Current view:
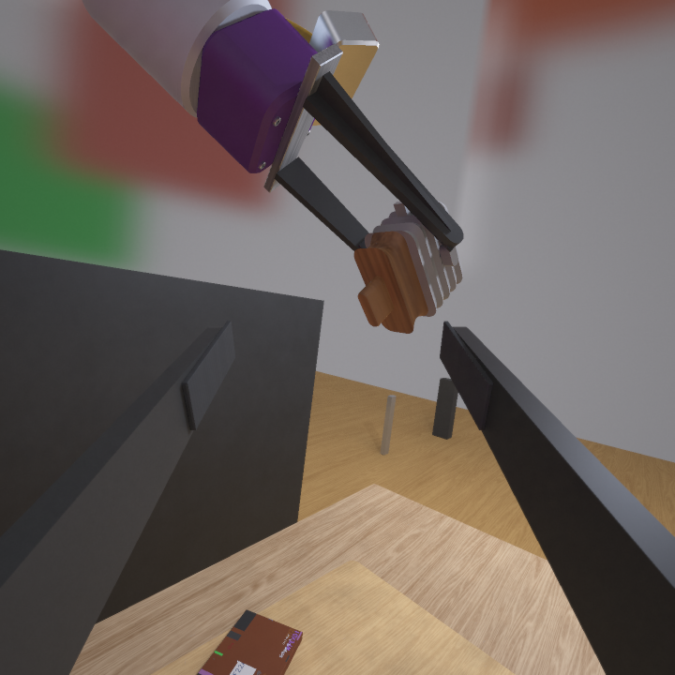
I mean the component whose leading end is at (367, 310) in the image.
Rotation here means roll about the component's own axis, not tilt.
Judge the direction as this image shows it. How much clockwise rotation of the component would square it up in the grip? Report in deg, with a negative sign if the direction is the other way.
-31
